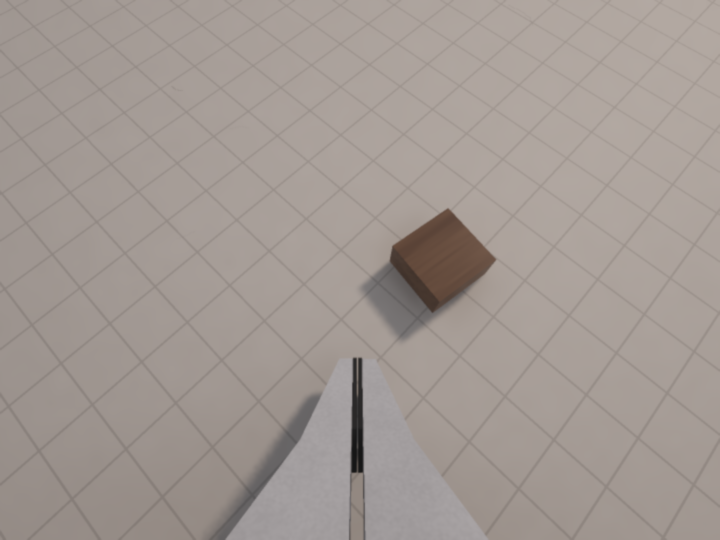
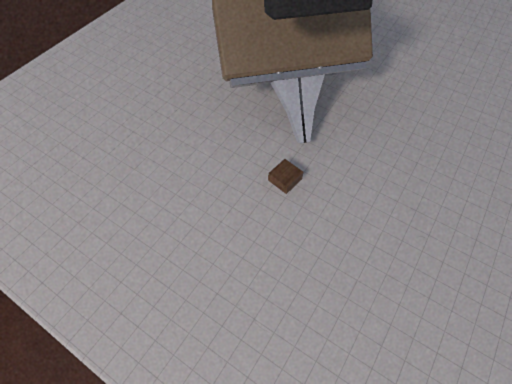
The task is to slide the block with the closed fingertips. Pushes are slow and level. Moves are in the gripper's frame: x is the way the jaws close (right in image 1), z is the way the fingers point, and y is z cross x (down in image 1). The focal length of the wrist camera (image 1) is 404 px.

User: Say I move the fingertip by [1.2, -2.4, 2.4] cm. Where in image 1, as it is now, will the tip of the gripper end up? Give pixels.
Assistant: [398, 255]

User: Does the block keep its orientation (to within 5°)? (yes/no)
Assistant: no
